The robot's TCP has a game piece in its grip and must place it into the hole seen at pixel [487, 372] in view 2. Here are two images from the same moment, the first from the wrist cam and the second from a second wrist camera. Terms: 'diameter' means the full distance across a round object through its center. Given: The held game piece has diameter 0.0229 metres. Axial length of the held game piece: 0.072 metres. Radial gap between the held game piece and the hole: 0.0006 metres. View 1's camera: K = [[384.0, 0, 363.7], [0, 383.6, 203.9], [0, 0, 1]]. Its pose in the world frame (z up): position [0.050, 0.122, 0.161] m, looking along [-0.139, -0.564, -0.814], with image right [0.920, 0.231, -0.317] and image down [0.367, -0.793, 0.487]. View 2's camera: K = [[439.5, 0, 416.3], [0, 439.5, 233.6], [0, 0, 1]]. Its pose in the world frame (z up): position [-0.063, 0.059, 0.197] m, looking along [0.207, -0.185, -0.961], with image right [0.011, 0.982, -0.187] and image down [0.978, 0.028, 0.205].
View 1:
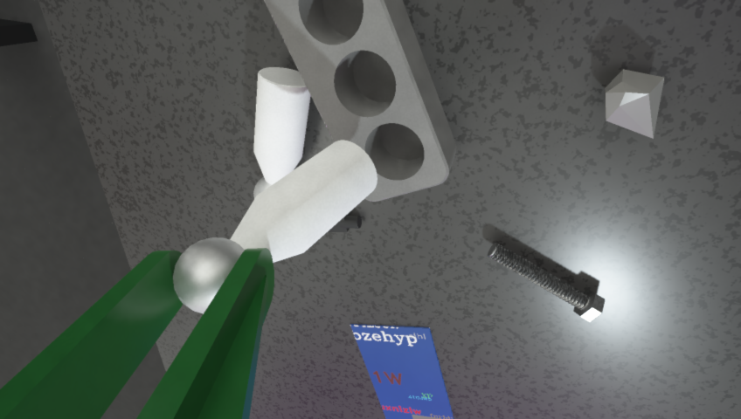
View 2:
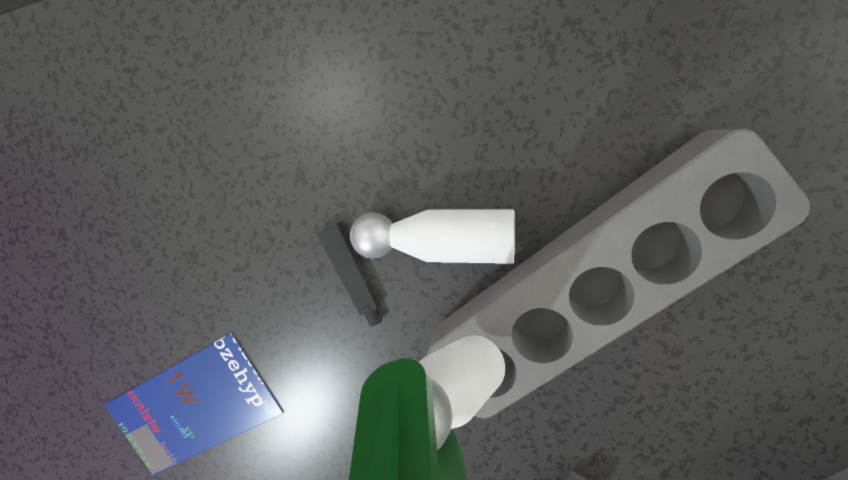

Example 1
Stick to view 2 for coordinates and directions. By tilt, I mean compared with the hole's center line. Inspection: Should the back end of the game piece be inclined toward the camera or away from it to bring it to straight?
The back end should be inclined 14.6° away from the camera.
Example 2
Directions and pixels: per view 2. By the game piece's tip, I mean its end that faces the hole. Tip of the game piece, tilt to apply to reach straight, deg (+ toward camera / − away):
14.6°
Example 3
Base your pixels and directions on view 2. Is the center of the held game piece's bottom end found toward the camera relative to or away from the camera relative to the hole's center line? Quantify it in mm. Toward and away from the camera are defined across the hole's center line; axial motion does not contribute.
toward, 10.7 mm
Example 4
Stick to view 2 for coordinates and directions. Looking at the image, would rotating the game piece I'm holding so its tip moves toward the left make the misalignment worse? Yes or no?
No
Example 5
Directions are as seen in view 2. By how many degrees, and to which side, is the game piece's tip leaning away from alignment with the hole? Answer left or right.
13.2 degrees, right
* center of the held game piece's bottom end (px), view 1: (352, 167)
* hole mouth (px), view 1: (393, 152)
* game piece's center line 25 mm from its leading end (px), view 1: (306, 203)
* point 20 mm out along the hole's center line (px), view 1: (379, 174)
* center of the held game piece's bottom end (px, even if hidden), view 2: (475, 365)
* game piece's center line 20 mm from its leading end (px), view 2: (460, 377)
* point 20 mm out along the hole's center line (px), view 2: (485, 398)
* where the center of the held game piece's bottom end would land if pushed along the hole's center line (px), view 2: (477, 347)
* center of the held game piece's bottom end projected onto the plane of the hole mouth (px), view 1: (365, 152)
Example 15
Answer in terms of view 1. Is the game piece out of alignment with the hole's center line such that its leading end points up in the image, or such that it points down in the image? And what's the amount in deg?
up, 8.2°
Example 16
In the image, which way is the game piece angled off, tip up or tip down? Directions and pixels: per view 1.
Tip up
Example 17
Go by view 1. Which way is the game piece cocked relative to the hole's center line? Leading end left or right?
right
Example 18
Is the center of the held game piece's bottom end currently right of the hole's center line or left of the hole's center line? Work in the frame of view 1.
left
